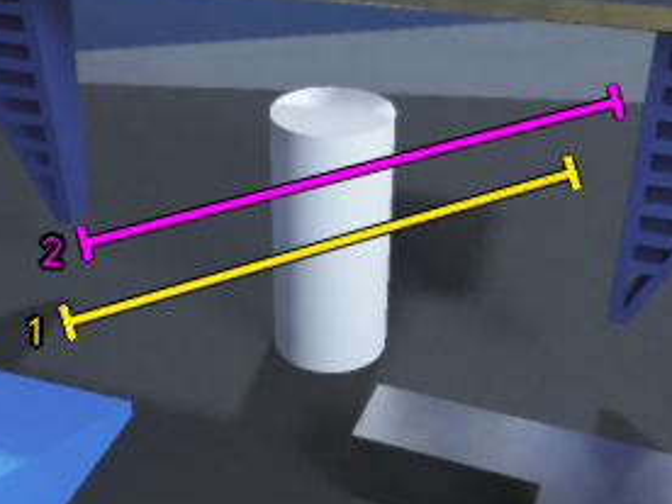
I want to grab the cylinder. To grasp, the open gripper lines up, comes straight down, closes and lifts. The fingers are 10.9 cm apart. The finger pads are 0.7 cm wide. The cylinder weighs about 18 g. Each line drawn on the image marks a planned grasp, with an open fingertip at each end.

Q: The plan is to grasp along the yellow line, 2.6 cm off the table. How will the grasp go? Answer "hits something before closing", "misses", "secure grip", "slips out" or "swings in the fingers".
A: secure grip
